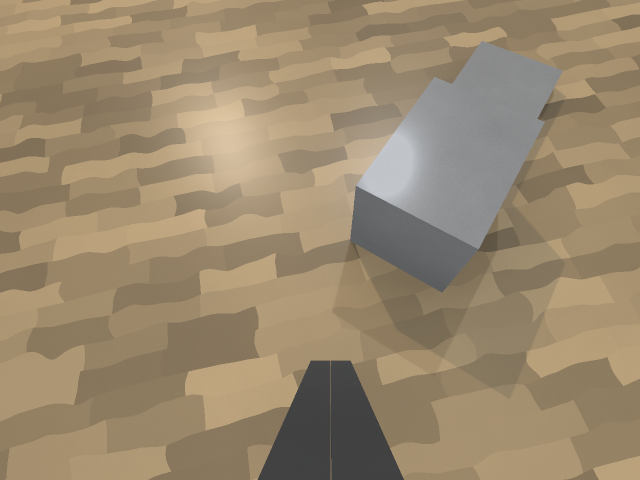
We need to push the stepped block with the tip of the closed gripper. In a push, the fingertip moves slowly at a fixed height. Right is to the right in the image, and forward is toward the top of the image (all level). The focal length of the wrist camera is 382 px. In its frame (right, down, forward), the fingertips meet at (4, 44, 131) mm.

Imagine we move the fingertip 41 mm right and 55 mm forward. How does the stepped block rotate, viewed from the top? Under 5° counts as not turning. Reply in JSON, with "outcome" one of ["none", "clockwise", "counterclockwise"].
{"outcome": "none"}

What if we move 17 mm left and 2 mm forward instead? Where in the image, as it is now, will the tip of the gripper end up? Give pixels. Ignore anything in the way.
(281, 362)
